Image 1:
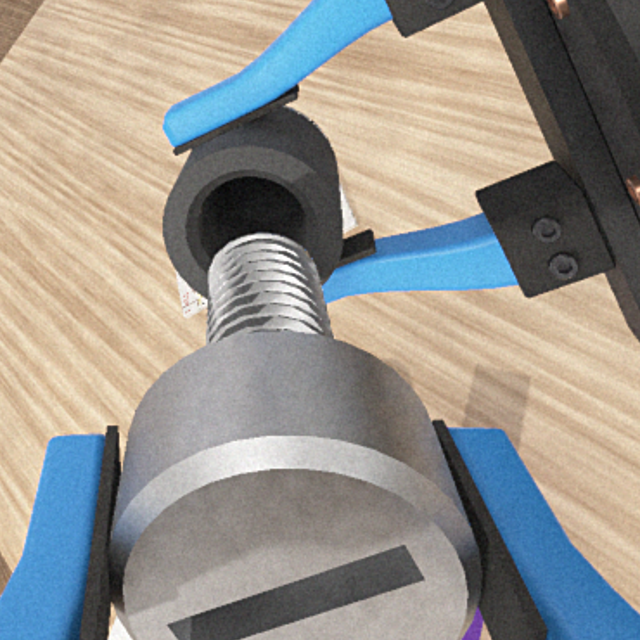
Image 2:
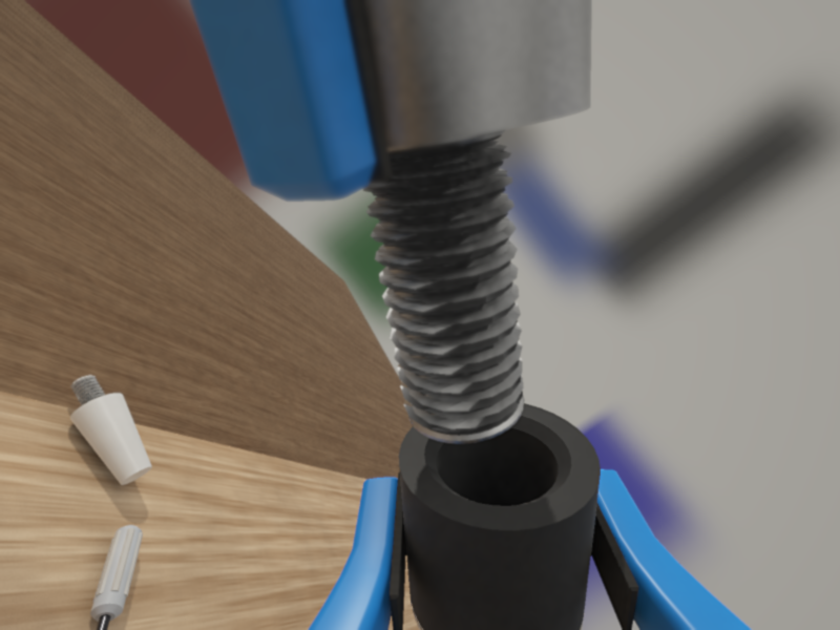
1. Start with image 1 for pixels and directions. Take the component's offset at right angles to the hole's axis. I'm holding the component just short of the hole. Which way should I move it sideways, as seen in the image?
Left.
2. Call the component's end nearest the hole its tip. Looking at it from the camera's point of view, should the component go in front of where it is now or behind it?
front
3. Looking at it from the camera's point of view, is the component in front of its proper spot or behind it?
behind
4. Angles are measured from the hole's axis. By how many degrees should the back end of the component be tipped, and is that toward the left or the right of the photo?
7°, toward the left.
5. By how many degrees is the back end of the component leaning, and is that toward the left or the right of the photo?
7°, toward the right.
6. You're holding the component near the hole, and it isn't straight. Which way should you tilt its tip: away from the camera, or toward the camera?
away
